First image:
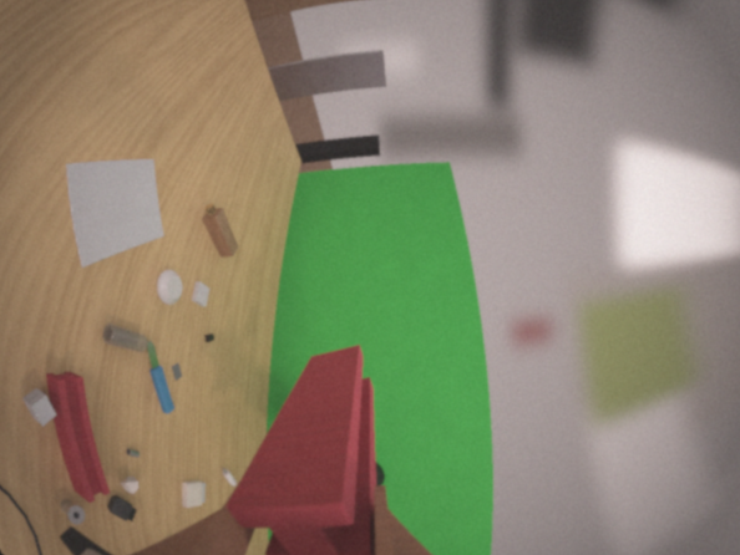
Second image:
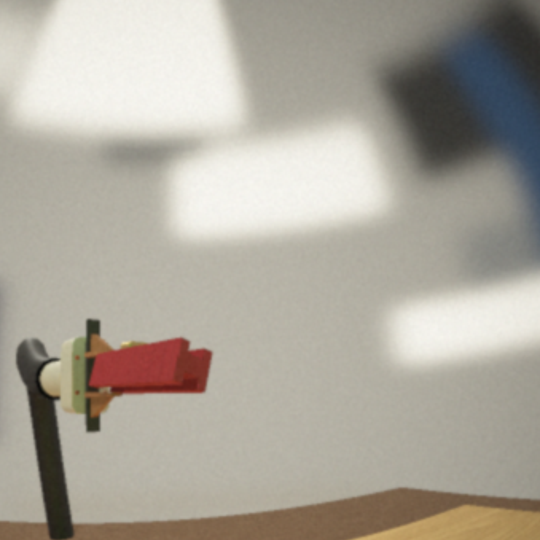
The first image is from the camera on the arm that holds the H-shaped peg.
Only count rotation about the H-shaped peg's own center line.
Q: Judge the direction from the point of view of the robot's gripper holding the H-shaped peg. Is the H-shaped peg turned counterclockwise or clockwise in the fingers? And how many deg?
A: counterclockwise, 15°
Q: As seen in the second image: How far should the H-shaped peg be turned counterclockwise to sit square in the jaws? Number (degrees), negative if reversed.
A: 15
